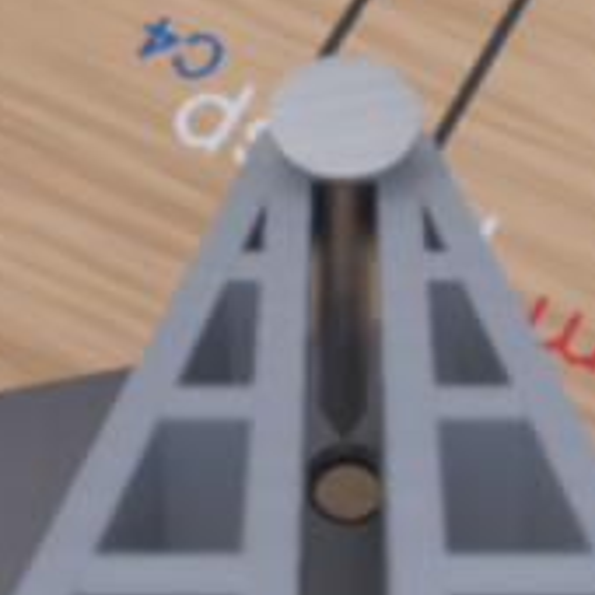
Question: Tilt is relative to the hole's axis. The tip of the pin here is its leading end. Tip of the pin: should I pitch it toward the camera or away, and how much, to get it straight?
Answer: Away, 4°
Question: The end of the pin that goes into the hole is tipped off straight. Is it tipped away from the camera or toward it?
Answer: toward
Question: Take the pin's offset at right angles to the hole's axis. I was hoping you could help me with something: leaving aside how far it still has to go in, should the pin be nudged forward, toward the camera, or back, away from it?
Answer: forward
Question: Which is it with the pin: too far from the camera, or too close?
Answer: Too far from the camera, 3 mm.
